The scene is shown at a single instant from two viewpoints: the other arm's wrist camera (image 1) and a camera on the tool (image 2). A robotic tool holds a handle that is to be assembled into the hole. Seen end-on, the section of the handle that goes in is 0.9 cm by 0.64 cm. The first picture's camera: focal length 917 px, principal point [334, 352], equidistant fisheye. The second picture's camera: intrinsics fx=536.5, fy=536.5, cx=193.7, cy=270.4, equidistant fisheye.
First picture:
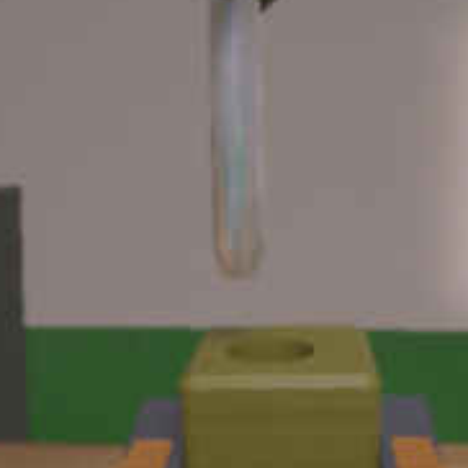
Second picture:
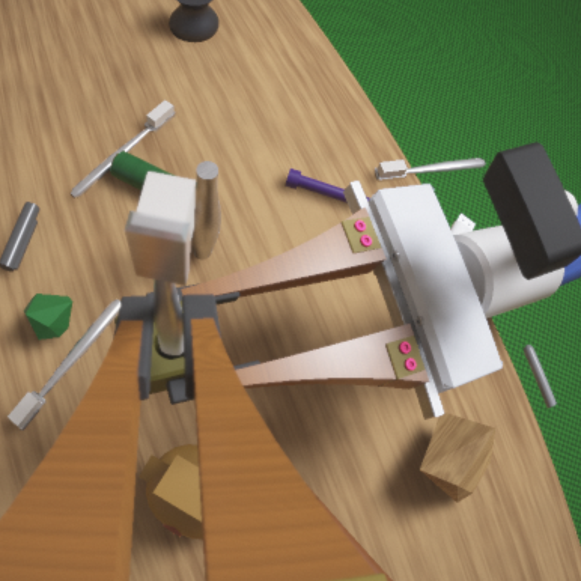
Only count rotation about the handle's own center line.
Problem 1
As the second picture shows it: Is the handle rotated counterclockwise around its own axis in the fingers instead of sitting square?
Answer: no

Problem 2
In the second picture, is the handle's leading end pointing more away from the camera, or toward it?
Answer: away

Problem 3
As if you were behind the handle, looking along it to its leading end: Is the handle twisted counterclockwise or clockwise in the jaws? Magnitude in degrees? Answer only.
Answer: clockwise, 14°

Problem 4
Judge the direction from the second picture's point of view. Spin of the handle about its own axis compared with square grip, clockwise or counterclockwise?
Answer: clockwise
